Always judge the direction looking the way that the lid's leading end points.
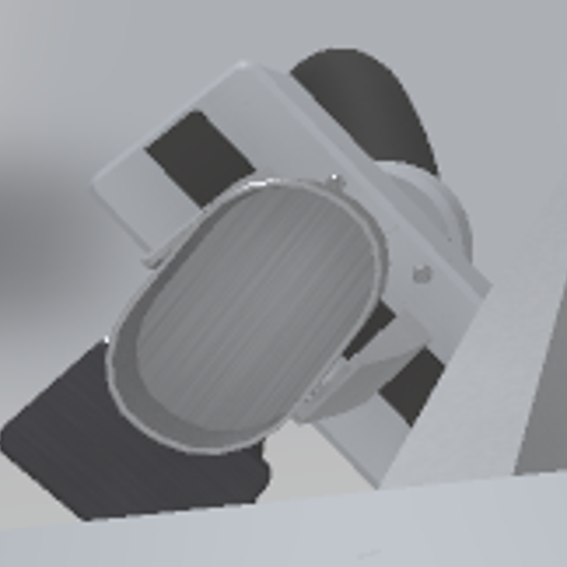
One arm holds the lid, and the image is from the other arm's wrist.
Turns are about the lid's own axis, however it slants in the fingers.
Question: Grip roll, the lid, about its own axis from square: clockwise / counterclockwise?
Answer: clockwise
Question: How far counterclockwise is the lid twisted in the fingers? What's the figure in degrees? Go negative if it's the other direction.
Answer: -12
